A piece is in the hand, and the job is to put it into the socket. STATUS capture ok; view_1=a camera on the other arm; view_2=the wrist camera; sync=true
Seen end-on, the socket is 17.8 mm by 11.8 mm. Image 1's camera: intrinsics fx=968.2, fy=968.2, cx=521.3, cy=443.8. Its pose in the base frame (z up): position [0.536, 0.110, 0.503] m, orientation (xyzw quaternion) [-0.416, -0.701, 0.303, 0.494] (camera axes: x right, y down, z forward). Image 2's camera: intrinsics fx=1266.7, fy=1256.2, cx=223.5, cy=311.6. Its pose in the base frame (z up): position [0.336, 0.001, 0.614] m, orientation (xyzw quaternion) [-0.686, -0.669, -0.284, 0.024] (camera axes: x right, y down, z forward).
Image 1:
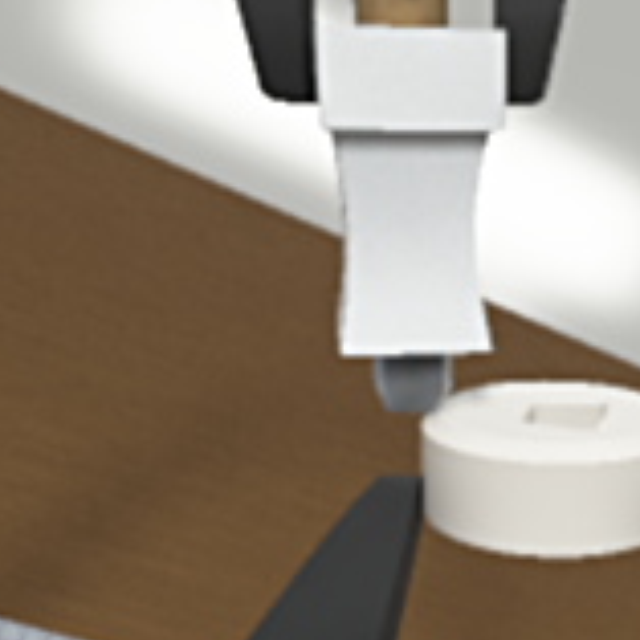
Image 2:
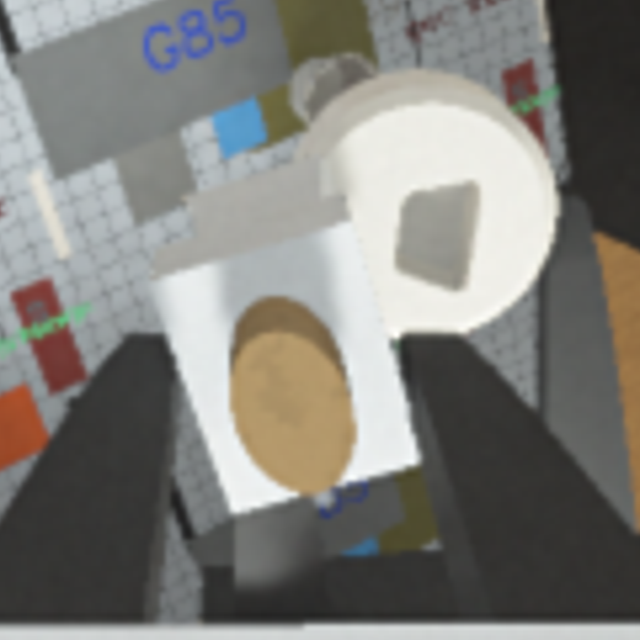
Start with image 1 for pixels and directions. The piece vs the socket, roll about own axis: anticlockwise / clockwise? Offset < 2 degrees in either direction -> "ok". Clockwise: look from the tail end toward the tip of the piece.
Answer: anticlockwise
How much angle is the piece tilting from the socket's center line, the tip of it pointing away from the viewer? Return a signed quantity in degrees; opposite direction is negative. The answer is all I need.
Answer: 0
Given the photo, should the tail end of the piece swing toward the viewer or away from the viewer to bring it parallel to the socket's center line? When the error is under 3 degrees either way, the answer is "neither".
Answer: neither
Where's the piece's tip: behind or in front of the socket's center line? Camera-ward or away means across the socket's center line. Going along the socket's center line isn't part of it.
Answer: behind
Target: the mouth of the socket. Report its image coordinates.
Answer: [565, 412]
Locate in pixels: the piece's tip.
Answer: [410, 403]
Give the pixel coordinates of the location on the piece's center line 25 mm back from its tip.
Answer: [406, 240]
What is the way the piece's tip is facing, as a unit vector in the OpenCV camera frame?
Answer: [-0.01, 0.96, 0.29]
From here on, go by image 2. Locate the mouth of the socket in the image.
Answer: [436, 234]
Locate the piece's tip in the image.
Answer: [278, 235]
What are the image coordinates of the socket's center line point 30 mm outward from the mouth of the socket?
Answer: [469, 303]
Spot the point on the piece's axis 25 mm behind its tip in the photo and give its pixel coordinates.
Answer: [283, 291]
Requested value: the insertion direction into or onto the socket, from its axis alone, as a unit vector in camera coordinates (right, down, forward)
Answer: [0.01, -0.36, 0.93]
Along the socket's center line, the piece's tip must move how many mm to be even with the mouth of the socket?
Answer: 0.4 mm
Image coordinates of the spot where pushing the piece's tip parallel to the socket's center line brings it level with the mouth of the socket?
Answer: [278, 234]
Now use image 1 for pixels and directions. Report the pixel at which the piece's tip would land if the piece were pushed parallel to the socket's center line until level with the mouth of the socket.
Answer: [410, 406]
